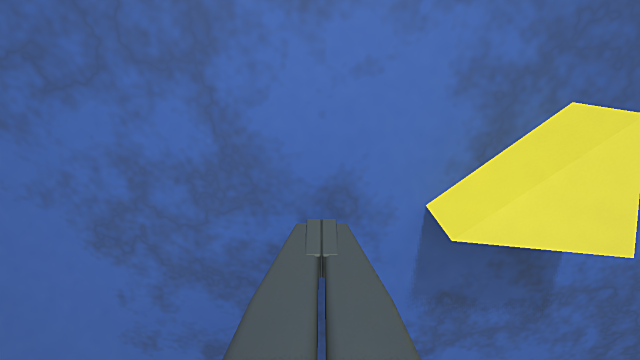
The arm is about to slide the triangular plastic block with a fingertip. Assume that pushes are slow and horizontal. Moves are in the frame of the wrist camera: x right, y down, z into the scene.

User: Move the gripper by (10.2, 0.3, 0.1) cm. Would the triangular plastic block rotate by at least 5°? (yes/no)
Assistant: no

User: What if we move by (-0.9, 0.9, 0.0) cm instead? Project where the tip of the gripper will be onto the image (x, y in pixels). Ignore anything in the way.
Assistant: (297, 254)

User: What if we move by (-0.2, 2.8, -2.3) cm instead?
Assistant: (315, 343)

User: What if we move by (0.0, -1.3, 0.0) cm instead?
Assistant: (321, 194)
